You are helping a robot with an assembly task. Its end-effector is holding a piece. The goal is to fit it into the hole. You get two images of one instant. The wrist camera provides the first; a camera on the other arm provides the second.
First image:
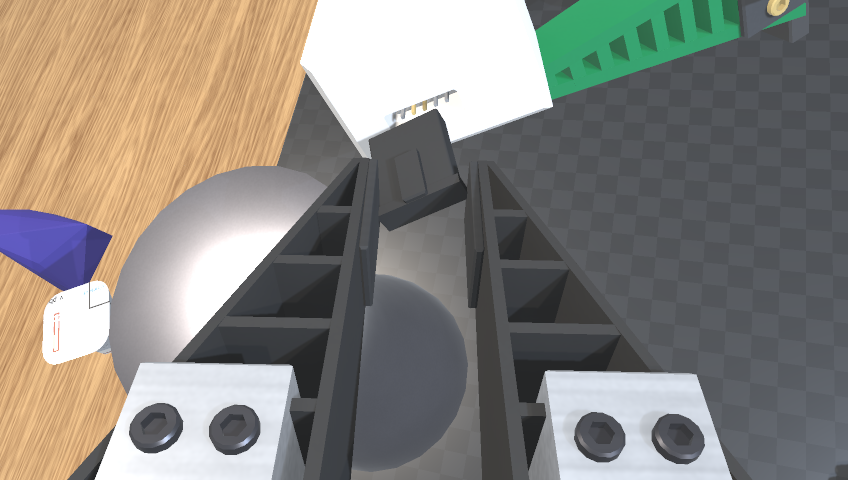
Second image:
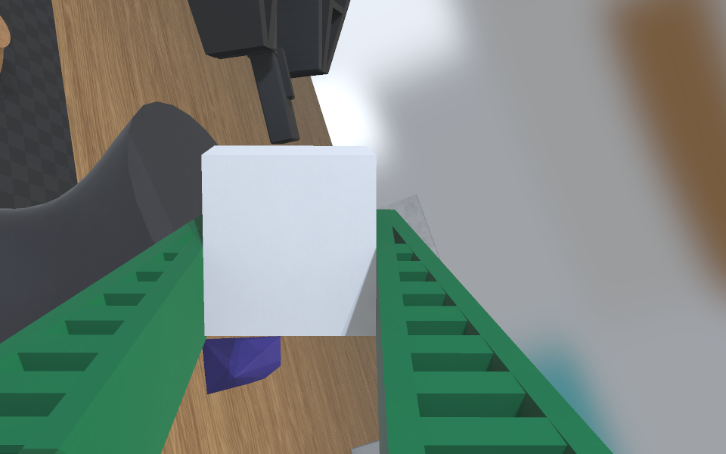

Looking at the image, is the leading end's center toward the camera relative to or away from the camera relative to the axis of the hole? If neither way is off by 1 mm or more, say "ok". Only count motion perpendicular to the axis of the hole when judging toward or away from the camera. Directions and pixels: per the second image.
away

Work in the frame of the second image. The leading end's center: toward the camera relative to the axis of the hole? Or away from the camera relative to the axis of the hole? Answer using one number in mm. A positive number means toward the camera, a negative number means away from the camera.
-4.0
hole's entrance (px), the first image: (424, 113)

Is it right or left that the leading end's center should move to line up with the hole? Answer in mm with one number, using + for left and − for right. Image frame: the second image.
0.5
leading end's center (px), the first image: (406, 130)

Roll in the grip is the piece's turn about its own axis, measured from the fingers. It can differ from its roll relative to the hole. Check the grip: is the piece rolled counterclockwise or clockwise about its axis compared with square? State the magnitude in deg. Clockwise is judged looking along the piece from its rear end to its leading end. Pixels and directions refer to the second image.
counterclockwise, 26°
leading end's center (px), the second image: (286, 142)
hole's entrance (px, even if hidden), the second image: (284, 155)
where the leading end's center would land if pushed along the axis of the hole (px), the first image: (407, 120)

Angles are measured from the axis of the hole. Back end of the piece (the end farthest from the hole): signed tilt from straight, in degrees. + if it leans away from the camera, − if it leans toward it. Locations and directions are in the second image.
-4°

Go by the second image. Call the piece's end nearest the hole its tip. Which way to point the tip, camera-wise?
Toward the camera.
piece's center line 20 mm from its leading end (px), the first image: (423, 206)
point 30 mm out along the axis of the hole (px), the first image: (422, 214)

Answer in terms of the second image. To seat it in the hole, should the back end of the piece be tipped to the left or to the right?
right

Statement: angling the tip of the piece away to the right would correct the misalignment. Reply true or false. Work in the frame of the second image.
false
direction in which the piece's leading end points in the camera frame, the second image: [0.21, 0.97, 0.16]
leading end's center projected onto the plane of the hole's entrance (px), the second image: (286, 157)
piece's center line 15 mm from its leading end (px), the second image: (270, 75)

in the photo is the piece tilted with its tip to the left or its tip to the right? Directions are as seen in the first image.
left

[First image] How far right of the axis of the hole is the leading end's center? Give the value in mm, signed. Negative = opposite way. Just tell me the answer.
-3.5

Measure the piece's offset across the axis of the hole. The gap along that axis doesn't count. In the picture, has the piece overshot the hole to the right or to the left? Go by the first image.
It has overshot to the left.
